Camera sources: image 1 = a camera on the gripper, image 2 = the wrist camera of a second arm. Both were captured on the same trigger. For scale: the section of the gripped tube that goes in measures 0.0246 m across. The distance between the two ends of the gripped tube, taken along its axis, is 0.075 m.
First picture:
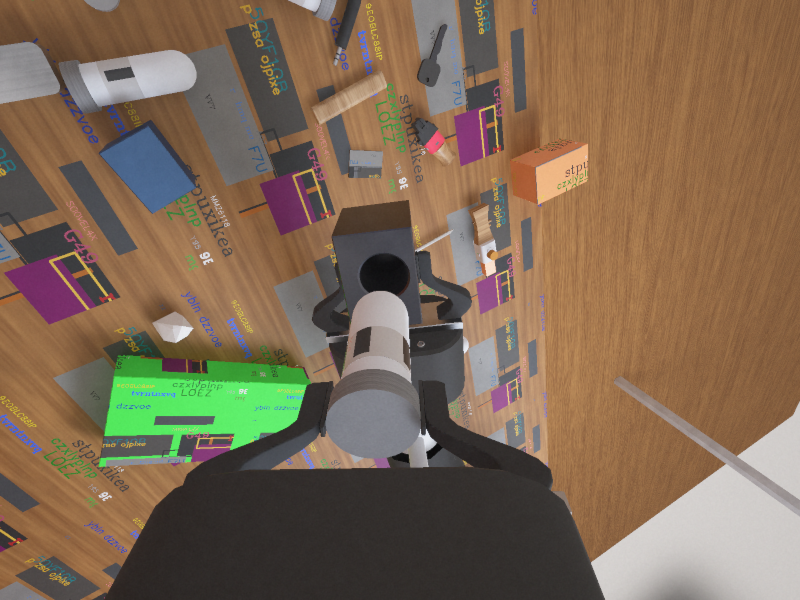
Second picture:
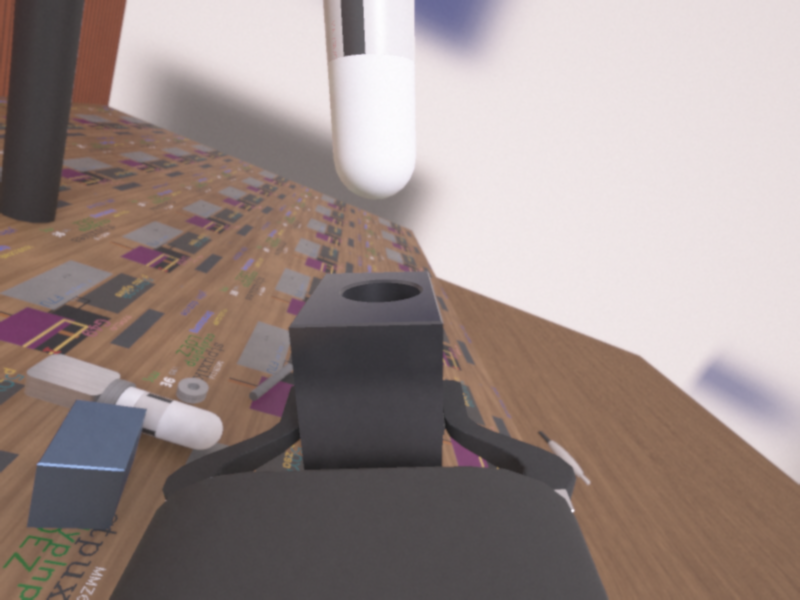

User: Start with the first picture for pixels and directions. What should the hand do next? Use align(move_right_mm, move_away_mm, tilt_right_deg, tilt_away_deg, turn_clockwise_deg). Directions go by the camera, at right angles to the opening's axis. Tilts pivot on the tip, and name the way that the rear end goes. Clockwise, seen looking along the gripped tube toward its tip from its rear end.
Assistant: align(0.4, 0.1, 0, 0, 0)
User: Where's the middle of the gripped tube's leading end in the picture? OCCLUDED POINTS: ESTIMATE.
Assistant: x=381, y=304
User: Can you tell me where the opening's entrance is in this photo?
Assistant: x=383, y=277
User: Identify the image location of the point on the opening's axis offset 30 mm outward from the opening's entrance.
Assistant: x=382, y=305
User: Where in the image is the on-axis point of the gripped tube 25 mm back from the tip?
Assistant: x=379, y=335
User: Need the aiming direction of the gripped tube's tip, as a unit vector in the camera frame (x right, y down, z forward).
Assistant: [-0.01, -0.49, 0.87]
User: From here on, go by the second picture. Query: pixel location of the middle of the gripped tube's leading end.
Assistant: x=376, y=198
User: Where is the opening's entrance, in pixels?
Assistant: x=381, y=289
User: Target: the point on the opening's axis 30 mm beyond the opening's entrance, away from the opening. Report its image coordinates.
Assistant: x=377, y=196
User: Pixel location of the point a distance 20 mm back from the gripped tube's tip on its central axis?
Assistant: x=373, y=129
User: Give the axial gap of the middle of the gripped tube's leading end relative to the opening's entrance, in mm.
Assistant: 29.4
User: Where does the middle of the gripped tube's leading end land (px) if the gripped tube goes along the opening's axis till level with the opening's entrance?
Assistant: x=380, y=289
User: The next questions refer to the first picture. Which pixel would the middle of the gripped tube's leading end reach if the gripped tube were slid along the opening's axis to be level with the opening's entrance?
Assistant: x=383, y=277
